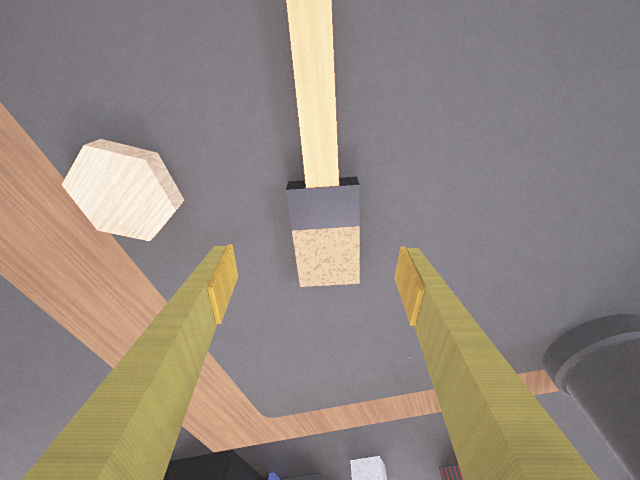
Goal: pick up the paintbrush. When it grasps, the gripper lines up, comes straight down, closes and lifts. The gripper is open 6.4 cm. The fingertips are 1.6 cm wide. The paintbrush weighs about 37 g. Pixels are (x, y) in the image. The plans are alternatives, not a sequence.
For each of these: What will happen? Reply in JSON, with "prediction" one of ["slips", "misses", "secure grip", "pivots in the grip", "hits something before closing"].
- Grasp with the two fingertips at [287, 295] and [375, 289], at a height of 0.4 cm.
{"prediction": "misses"}
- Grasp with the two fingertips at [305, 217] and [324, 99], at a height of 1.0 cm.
{"prediction": "hits something before closing"}
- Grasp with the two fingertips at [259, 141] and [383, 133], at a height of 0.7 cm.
{"prediction": "secure grip"}
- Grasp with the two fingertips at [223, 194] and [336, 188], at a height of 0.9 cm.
{"prediction": "hits something before closing"}
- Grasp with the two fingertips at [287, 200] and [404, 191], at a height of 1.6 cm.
{"prediction": "misses"}
